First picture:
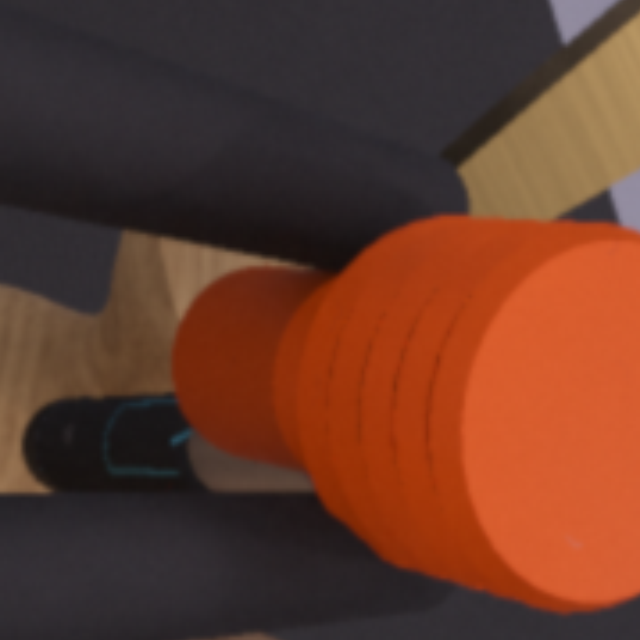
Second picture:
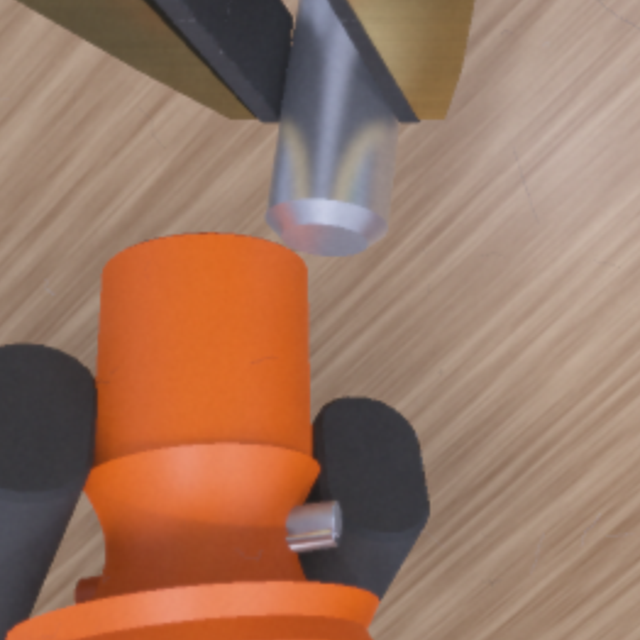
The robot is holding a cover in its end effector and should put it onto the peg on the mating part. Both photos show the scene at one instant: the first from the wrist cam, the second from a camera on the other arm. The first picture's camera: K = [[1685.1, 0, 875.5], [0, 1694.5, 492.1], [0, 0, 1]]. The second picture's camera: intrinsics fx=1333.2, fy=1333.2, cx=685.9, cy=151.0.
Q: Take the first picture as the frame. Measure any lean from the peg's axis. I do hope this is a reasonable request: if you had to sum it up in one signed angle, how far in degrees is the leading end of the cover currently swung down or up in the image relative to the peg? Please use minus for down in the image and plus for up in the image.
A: +7°
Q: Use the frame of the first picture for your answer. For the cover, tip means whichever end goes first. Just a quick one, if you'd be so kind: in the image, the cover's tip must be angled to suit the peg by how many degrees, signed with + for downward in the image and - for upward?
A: +7°
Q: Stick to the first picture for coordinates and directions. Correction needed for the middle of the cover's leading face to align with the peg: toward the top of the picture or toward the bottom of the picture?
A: Down
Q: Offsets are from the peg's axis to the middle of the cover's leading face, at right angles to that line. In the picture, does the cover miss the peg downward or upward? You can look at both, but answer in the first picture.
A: It misses upward in the picture.
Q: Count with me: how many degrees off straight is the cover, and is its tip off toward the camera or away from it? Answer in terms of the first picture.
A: 5 degrees, toward the camera.
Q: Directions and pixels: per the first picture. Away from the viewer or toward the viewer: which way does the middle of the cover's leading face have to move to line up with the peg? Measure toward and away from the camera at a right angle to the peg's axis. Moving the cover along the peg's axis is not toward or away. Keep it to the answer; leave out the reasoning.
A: Away
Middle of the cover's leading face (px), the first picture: (264, 363)
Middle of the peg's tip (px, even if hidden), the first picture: (357, 447)
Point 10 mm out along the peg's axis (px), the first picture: (401, 447)
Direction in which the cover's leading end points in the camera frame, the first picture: [-0.74, -0.14, 0.66]
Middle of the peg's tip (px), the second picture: (324, 240)
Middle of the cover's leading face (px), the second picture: (207, 272)
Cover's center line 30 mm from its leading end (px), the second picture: (202, 564)
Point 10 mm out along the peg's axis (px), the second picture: (312, 334)
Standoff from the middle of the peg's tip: 1.6 mm
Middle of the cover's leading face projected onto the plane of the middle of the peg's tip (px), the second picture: (209, 258)
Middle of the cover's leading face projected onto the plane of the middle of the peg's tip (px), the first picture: (258, 363)
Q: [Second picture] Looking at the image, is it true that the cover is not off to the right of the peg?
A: Yes
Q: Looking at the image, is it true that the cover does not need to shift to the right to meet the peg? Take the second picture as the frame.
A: No
